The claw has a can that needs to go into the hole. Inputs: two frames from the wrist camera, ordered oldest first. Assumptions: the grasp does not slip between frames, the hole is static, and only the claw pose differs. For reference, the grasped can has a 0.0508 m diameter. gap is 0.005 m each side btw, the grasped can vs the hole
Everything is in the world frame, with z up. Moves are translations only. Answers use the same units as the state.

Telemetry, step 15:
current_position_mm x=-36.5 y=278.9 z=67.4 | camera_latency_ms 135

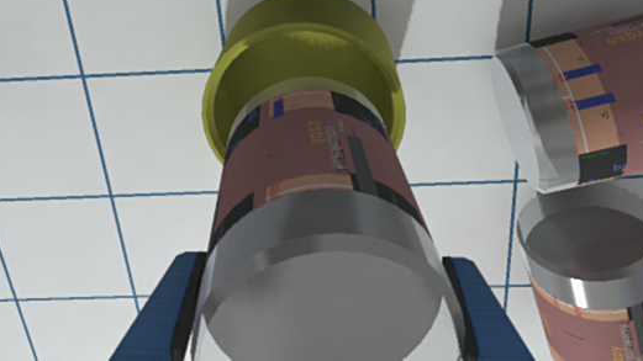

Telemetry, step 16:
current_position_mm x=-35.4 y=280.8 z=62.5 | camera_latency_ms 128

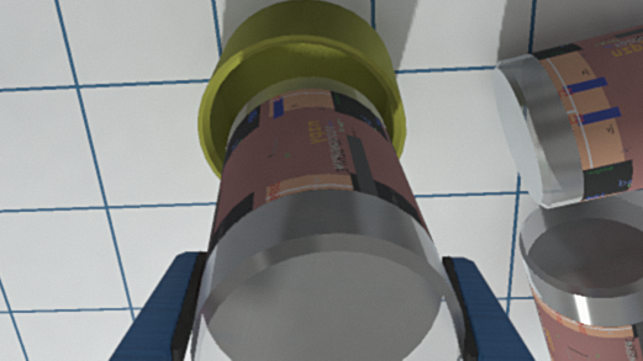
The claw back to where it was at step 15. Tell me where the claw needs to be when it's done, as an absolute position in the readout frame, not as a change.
x=-36.5 y=278.9 z=67.4
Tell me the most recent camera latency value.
128 ms
